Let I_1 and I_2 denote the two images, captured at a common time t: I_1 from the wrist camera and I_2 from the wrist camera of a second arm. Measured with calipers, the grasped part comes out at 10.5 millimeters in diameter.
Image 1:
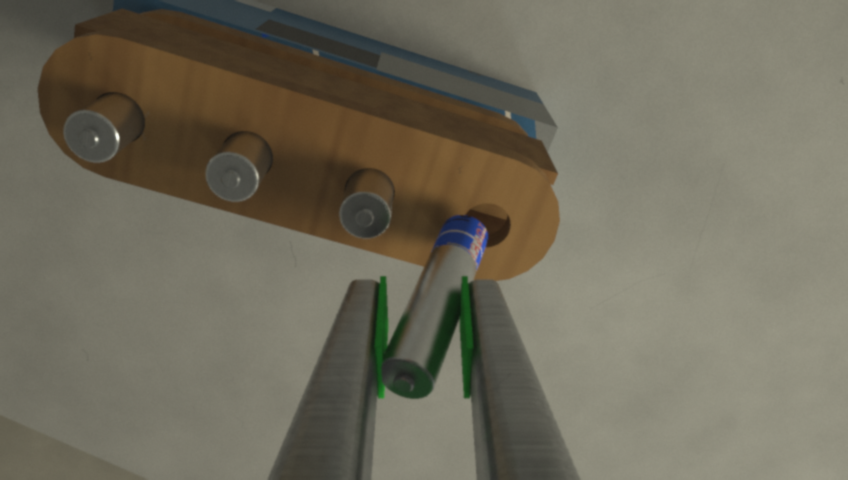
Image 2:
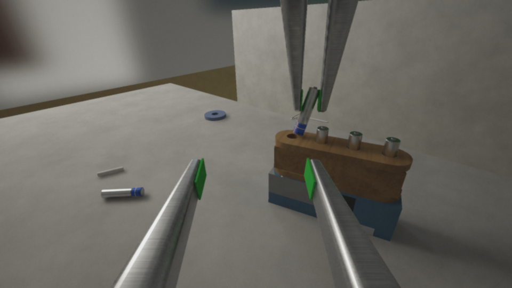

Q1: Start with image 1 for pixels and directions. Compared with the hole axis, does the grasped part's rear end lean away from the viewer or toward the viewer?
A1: Away

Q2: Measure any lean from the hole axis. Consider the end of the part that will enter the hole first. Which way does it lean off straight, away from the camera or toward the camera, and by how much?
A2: Toward the camera, 8°

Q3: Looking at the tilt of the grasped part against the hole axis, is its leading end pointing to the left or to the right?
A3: Right
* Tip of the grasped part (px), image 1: (465, 233)
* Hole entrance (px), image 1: (486, 225)
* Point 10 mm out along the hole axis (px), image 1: (490, 245)
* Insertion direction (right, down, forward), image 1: [0.00, -0.44, 0.90]
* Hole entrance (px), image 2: (292, 136)
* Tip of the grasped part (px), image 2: (297, 133)
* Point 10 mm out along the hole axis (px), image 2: (293, 126)
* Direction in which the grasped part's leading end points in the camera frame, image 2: [-0.29, 0.90, 0.32]
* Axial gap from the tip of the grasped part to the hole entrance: 2.8 mm
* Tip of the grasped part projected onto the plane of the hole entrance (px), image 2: (297, 136)
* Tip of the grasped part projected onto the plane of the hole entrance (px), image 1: (464, 227)
